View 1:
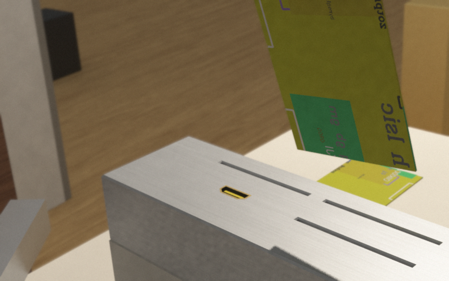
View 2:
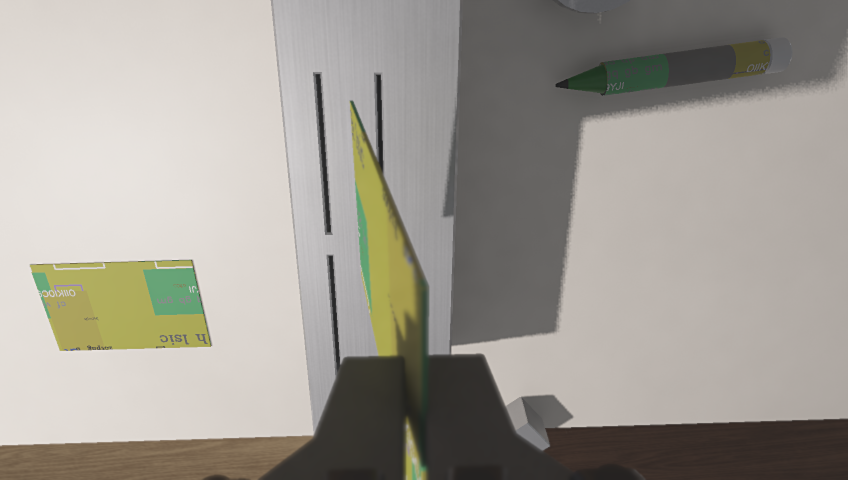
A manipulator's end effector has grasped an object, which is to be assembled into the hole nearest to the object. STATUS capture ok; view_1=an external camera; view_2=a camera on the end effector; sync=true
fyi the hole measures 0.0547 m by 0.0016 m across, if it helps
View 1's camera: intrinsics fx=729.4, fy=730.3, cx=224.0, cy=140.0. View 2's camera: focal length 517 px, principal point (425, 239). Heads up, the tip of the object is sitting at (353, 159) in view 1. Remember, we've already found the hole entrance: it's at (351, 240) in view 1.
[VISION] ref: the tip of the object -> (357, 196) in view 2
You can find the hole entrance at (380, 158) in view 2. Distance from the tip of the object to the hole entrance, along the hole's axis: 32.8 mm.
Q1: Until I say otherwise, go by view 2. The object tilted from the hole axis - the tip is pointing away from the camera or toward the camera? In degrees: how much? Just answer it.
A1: Toward, 2°

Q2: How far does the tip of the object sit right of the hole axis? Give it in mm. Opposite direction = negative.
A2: -3.1

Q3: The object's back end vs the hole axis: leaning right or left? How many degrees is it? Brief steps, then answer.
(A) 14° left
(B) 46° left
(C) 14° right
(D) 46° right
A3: Tip at (357, 196)
50 mm back along its center line: (385, 298)
If it were straight, that would be at (327, 276)
The difference has a component of 61.4 px right
At about 5.09 px/mm, that's 61.4 / 5.09 = 12.1 mm
Its back end leans asin(12.1 / 50) = 14° that way, so its tip points left
So: C

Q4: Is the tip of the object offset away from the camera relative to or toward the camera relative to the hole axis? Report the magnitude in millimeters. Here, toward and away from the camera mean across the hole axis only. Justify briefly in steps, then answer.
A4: View 2: tip at (357, 196), hole at (380, 158)
View 1: tip at (353, 159), hole at (351, 240)
Let g be the gap along the axis, d the offset away from view 2's camera, and s the offset to the right in view 2
s ≈ -3.1 mm
In view 2 it looks 11.9 mm out along the axis: 0.25 g + 0.97 d + 0.03 s = 11.9
In view 1 it looks 30.4 mm out along the axis: 0.85 g + 0.43 d - 0.31 s = 30.4
Solving: g = 32.6 mm, d = 4.0 mm
So: Away, 4.0 mm

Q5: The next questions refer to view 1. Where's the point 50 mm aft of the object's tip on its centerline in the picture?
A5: (323, 40)

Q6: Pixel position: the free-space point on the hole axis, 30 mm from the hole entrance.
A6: (352, 172)

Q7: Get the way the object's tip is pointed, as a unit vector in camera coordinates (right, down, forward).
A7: [0.29, 0.84, 0.46]

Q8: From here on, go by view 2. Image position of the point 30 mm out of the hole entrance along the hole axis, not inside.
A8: (373, 184)

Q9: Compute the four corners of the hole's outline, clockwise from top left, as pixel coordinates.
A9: (376, 77), (381, 77), (384, 231), (380, 231)

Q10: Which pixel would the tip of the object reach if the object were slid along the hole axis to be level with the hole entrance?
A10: (368, 166)

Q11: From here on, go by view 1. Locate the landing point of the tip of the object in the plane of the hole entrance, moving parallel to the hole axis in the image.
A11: (352, 234)
